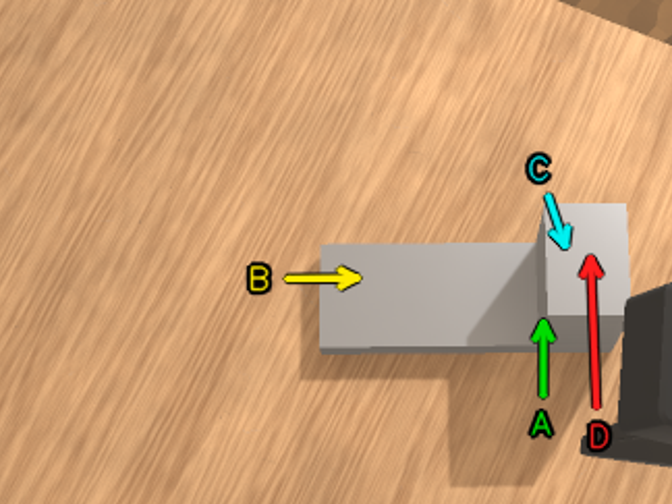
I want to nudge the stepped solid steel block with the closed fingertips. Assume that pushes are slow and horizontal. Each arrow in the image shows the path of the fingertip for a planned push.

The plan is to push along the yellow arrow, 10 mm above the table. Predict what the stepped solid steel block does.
It slides along with almost no turn.
